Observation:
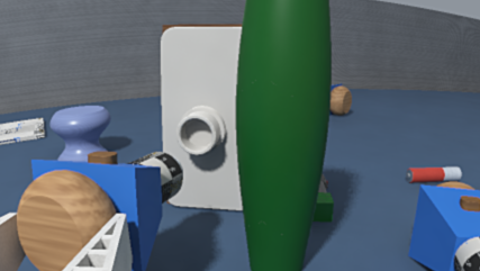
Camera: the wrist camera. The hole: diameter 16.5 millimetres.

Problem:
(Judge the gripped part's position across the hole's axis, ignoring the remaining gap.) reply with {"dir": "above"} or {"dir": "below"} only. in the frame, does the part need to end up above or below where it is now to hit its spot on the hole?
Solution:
{"dir": "above"}
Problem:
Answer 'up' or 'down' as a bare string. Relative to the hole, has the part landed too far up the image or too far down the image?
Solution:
down
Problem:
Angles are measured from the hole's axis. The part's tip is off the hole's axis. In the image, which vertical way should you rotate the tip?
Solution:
Up
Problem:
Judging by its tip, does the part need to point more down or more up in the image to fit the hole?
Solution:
up
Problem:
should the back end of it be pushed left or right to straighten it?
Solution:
right
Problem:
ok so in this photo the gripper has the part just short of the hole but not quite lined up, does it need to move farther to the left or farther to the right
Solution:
farther to the right
